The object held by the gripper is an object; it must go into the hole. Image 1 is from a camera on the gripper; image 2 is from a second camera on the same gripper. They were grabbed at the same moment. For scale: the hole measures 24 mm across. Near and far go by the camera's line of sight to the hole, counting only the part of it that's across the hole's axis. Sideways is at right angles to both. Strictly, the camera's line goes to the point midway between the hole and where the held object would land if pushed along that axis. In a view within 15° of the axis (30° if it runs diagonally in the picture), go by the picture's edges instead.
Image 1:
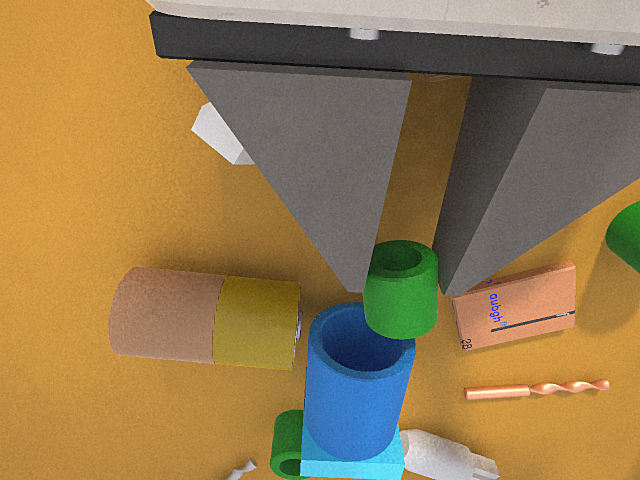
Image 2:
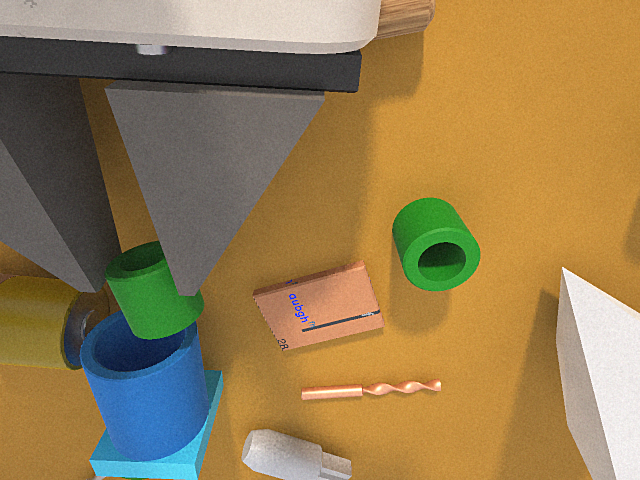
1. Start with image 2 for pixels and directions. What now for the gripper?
Tilt the object's back end 9° right and 8° toward the camera, pivoting on its leading end. Move the object 8 mm left and 5 mm away from the camera. Then push it straight in.
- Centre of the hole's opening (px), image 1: [362, 336]
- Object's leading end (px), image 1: [400, 314]
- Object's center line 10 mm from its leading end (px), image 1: [399, 284]
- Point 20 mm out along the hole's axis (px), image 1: [370, 280]
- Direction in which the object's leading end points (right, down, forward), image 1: [0.14, 0.87, 0.47]
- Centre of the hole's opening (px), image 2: [141, 336]
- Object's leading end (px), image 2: [168, 314]
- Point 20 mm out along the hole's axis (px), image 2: [126, 280]
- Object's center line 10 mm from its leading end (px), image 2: [156, 284]
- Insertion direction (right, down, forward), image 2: [-0.05, 0.86, 0.51]
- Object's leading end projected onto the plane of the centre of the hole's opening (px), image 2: [173, 338]
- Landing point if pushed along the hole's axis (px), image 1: [395, 338]
